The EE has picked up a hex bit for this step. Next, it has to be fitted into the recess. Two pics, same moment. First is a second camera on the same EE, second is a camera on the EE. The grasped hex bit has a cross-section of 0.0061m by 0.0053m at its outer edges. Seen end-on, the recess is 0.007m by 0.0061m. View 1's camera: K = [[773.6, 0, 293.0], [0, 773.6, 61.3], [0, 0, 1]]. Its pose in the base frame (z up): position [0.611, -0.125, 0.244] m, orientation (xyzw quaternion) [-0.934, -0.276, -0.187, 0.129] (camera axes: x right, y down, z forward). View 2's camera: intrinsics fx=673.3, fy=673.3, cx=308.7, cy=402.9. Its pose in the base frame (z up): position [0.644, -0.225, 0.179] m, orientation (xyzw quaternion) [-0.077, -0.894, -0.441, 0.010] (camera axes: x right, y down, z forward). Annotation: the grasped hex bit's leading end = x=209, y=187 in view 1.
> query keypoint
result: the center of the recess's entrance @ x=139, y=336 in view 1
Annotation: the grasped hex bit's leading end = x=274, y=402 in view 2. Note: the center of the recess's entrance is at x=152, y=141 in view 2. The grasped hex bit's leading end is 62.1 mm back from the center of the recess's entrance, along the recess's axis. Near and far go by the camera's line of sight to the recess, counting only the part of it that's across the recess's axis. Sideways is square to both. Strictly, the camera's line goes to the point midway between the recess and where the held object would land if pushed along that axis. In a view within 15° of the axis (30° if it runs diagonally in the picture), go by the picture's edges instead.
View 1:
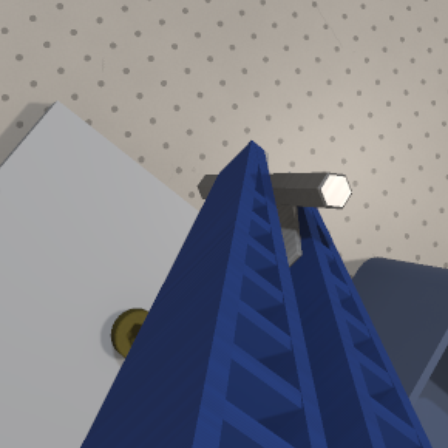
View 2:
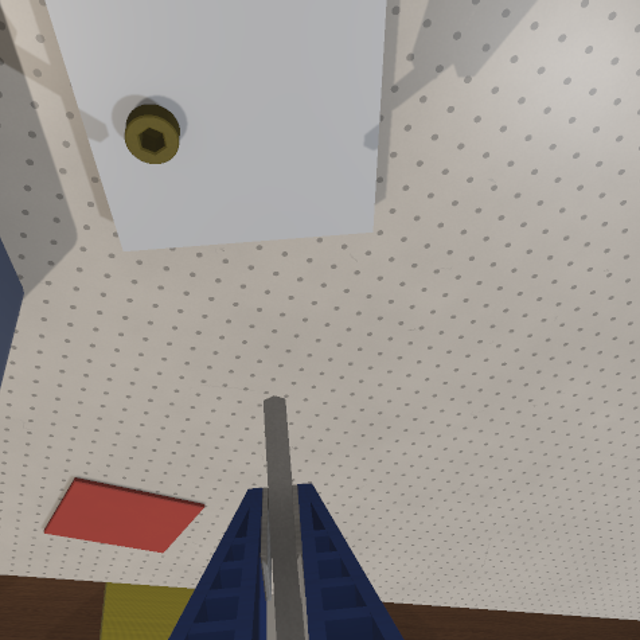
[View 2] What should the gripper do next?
Shift the hex bit 3.1 cm left and 2.9 cm towards the camera. Then guide it straight in.
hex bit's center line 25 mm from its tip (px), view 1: x=251, y=188
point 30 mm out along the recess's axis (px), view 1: x=168, y=357
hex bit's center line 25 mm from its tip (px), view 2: x=280, y=492
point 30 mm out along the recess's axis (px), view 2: x=144, y=213
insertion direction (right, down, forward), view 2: [-0.09, -0.79, 0.61]
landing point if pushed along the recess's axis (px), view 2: x=263, y=238
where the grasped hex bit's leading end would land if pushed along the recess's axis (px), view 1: x=141, y=185
